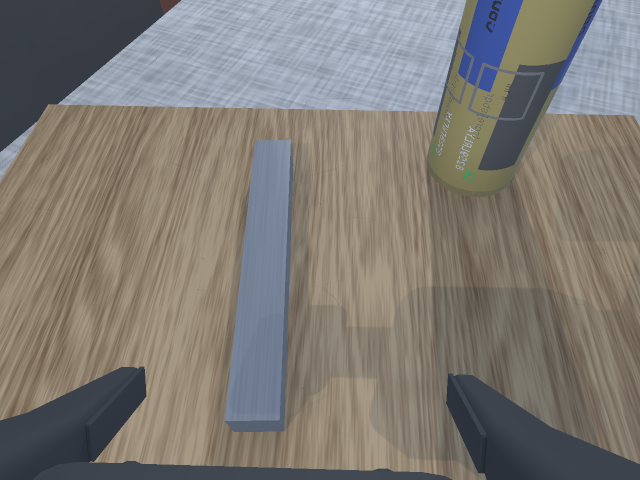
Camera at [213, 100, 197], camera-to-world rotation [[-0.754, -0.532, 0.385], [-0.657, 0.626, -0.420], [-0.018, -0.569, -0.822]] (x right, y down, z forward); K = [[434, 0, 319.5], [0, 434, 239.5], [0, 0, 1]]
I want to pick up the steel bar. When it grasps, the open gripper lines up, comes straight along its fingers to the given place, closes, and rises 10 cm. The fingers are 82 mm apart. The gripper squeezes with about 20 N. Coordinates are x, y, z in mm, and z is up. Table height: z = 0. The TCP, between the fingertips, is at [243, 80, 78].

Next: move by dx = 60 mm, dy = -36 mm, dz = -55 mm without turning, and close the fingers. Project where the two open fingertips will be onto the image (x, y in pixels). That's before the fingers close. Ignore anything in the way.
[173, 273] and [349, 275]

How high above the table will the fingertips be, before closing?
23 mm

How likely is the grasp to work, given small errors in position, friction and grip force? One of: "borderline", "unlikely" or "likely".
unlikely
